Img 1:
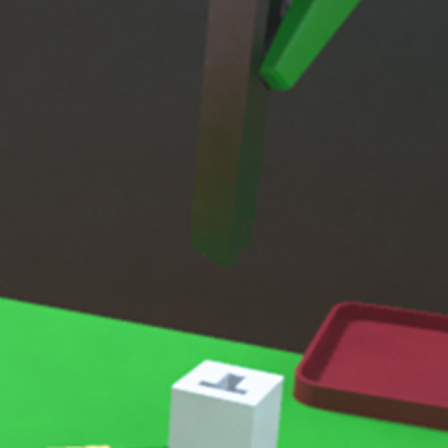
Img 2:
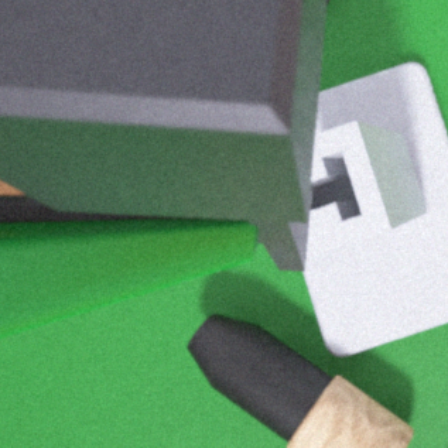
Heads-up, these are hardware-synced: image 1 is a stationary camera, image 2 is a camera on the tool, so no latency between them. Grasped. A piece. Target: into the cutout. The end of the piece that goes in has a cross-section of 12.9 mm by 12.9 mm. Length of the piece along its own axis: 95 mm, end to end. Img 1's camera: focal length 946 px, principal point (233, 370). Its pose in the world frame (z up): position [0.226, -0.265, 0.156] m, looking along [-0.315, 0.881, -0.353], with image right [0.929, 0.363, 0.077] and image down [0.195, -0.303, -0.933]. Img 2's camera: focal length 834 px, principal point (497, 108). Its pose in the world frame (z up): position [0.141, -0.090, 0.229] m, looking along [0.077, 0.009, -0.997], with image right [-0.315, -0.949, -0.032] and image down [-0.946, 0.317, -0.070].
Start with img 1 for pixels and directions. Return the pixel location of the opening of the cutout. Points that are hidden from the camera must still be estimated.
(229, 381)
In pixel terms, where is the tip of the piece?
(225, 249)
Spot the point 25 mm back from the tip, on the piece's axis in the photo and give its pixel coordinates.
(236, 157)
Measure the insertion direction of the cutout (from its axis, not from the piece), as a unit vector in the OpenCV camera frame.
[-0.08, 0.93, 0.35]
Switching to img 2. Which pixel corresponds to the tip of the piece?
(266, 227)
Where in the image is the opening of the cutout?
(319, 193)
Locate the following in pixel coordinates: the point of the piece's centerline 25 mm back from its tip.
(251, 198)
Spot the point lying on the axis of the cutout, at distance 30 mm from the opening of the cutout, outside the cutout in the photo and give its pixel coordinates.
(273, 198)
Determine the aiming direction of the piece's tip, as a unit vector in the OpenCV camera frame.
[-0.18, 0.28, 0.94]
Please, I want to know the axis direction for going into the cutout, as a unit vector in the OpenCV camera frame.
[0.03, 0.07, 1.00]
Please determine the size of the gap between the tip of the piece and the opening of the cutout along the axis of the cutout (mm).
34.1
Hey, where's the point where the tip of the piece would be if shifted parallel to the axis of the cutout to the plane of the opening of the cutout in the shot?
(320, 214)
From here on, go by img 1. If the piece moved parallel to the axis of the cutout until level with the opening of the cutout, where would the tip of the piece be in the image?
(216, 377)
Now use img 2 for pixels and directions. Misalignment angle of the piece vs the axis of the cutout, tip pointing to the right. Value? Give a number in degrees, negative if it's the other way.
-12
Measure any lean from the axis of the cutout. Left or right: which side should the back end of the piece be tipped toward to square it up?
Left
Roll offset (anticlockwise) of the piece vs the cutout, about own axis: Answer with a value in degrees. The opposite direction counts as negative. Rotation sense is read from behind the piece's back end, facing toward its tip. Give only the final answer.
-21
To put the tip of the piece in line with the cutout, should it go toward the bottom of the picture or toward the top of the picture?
Up
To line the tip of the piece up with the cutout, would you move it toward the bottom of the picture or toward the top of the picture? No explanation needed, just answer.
Up
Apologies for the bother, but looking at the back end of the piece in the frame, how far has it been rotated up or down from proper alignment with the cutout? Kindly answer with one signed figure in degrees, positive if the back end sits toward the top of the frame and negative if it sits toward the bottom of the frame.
+12°
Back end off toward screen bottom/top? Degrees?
Toward screen top, 12°
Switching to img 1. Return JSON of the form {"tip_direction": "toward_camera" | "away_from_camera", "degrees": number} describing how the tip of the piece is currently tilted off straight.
{"tip_direction": "away_from_camera", "degrees": 18}
